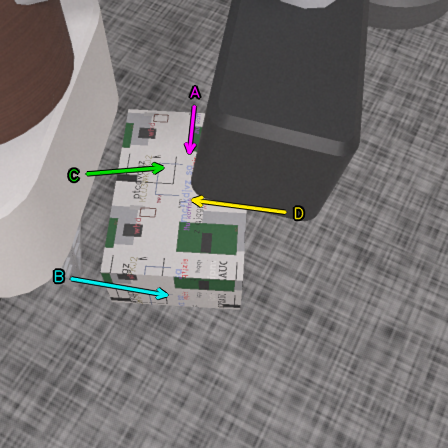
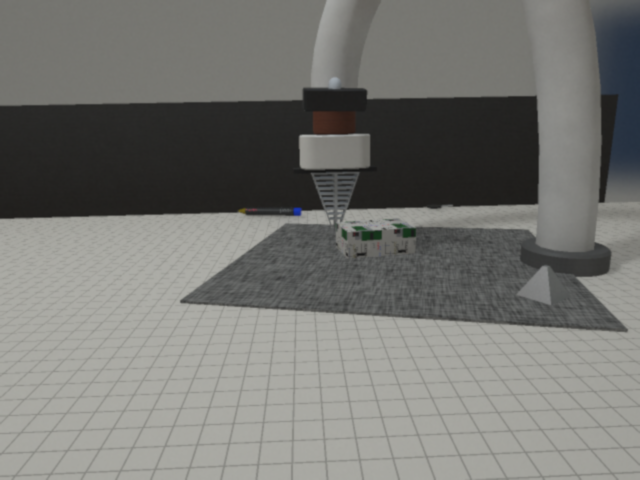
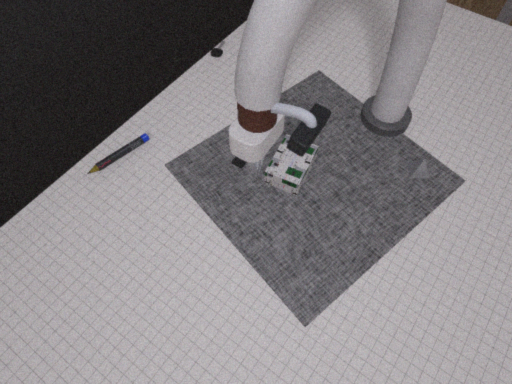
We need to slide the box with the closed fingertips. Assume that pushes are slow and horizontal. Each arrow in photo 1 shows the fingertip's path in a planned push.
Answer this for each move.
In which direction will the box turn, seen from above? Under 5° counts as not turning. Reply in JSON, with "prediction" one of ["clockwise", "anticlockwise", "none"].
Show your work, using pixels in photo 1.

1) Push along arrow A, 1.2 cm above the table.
Center of mass: (182, 206)
Path: (194, 106) to (189, 152)
The line of the push goes through the center of mass.
That leaves almost no lever to turn it.
Answer: {"prediction": "none"}
